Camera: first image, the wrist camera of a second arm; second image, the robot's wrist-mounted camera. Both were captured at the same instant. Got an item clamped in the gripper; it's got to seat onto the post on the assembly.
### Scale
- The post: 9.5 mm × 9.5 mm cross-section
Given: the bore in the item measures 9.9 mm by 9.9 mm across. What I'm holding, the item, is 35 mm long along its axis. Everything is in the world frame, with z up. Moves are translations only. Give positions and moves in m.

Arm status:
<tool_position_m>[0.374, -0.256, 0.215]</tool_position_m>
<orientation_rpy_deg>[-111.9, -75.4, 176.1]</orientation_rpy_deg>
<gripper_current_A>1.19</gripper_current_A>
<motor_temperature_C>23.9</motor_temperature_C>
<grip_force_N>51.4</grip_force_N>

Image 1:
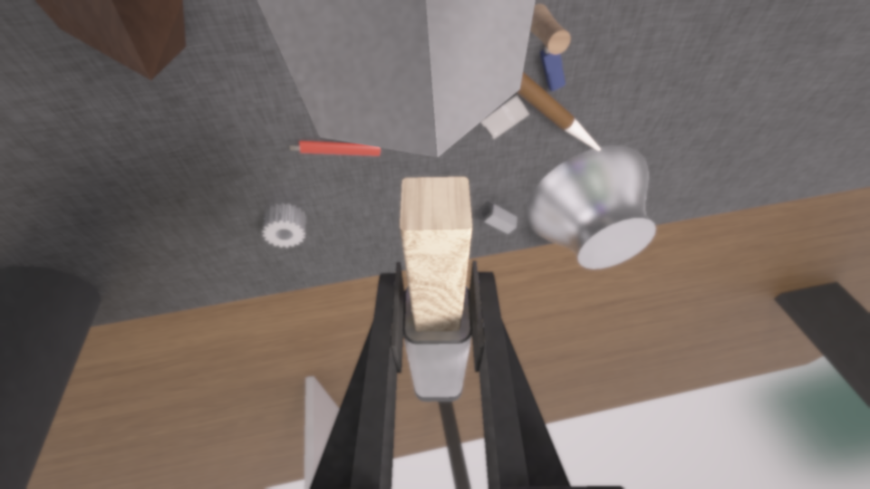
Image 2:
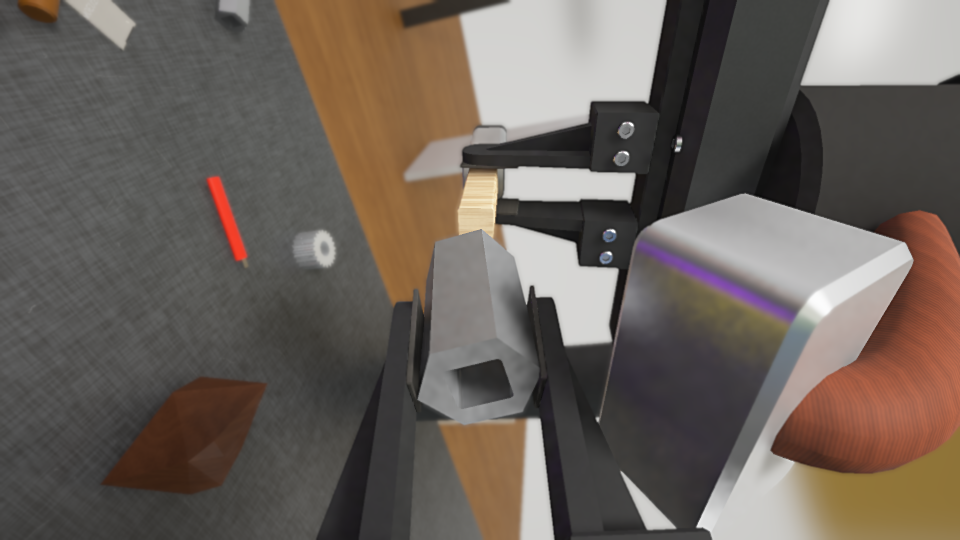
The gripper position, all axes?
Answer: [0.374, -0.256, 0.215]
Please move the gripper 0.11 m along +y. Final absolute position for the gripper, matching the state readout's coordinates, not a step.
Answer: [0.374, -0.146, 0.215]
